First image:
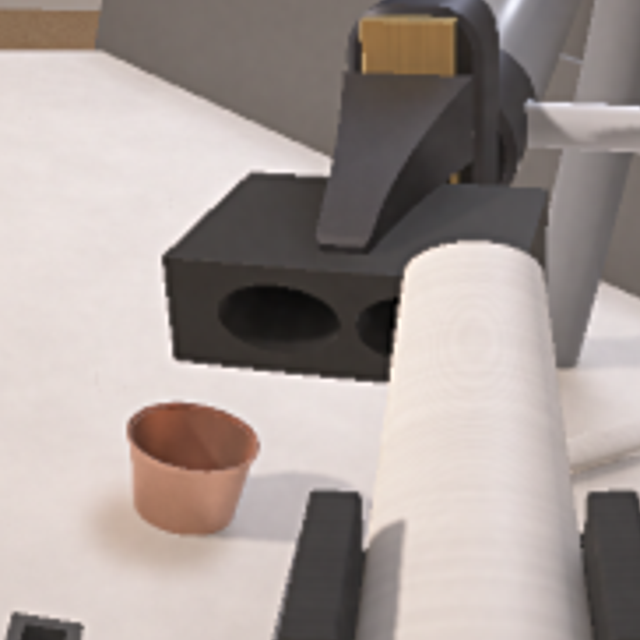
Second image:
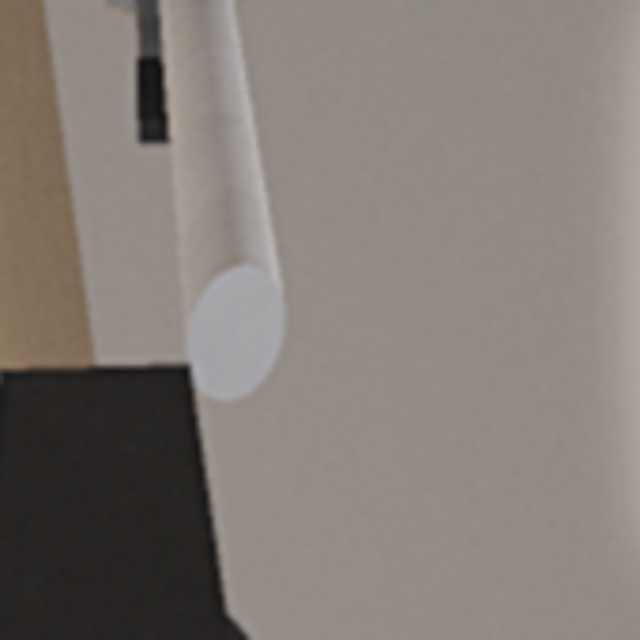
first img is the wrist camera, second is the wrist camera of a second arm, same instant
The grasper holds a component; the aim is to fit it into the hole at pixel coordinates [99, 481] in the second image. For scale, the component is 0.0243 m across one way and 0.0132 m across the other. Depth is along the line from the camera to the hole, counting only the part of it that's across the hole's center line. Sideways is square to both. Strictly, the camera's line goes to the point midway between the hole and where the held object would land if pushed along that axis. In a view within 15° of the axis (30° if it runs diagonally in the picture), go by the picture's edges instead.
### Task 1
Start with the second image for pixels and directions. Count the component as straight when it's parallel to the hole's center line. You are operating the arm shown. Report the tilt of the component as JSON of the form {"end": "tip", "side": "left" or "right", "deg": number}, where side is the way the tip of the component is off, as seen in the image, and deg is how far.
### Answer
{"end": "tip", "side": "left", "deg": 2}
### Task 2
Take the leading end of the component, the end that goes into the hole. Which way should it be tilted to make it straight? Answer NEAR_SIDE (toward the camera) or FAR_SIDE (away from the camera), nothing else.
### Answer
NEAR_SIDE
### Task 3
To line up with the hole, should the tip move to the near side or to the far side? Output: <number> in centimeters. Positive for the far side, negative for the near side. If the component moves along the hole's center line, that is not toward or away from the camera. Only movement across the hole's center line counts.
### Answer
1.05
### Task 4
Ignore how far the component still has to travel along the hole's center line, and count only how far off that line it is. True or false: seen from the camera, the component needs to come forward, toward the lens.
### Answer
False
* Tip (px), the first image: (473, 277)
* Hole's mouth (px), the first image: (420, 332)
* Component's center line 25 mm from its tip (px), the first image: (473, 342)
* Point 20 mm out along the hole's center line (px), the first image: (397, 382)
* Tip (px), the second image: (235, 338)
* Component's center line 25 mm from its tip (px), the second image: (221, 228)
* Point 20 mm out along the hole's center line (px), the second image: (97, 397)
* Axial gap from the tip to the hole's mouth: 1.48 cm
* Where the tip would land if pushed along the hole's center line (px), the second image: (248, 400)
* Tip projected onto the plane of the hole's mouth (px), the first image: (487, 244)
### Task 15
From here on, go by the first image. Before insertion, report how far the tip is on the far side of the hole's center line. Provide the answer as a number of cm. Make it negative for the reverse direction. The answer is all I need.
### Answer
-2.27
